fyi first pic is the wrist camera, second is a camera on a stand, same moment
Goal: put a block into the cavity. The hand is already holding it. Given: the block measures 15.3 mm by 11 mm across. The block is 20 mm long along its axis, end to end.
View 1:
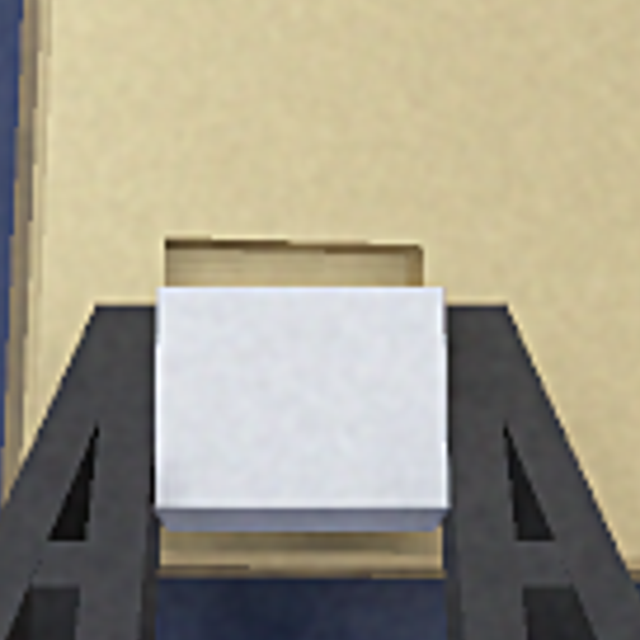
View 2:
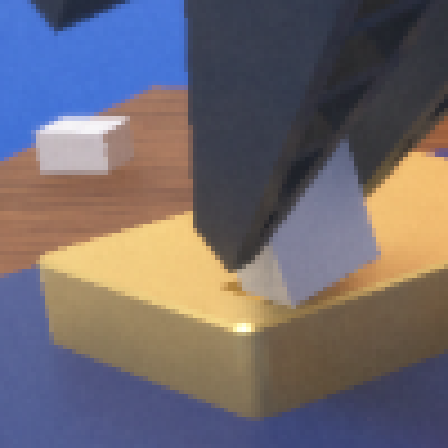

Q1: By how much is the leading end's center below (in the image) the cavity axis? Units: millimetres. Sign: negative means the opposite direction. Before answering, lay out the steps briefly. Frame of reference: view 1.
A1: Leading end at (301, 430), cavity at (294, 341)
Gap along the axis ≈ 1.6 mm
Pushed straight in, it lands at (296, 433)
Its miss has a component of 91.5 px toward the bottom of the picture
Scale that way ≈ 17.78 px/mm
Offset = 91.5 / 17.78 = 5.1 mm
Answer: +5.1
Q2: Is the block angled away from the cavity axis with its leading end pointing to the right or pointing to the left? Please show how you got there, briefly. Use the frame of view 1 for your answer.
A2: Leading end at (301, 430)
20 mm back along its center line: (301, 395)
If it were straight, that would be at (372, 394)
The difference has a component of 70.3 px to the left
At about 18.61 px/mm, that's 70.3 / 18.61 = 3.8 mm
Its tail end leans asin(3.8 / 20) = 11° that way, so its leading end points to the right
Answer: right
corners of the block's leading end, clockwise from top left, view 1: (172, 332), (429, 332), (433, 532), (169, 532)
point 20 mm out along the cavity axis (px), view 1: (363, 296)
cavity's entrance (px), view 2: (290, 279)
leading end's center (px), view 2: (312, 274)
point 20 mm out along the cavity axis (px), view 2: (271, 135)
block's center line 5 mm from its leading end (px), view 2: (302, 241)
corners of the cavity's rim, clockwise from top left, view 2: (216, 287), (313, 256), (364, 271), (267, 303)
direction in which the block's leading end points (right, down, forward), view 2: [0.18, 0.85, 0.49]
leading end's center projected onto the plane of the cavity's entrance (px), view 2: (314, 285)
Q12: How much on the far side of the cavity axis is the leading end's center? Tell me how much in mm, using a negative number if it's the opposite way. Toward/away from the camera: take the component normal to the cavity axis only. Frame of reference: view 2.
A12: -4.2
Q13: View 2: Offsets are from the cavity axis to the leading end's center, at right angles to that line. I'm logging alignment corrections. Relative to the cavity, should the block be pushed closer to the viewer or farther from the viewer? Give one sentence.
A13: It should be pushed farther from the viewer.
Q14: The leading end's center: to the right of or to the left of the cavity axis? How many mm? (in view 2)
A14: right, 2.9 mm
